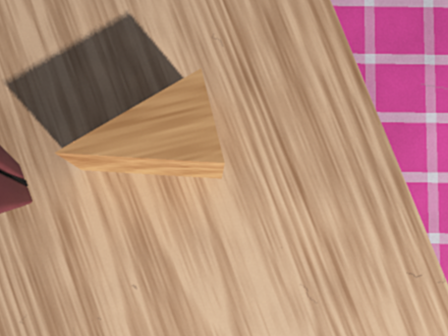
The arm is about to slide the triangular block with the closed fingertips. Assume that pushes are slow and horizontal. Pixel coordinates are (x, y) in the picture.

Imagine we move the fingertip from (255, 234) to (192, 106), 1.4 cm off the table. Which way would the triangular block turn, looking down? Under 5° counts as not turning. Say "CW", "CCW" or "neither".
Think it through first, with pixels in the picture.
In the picture, it goes mostly up.
The center of mass is at (164, 139).
The push's line passes right of the center of mass.
Pushing up, right of the center of mass, turns it counterclockwise.
Answer: CCW
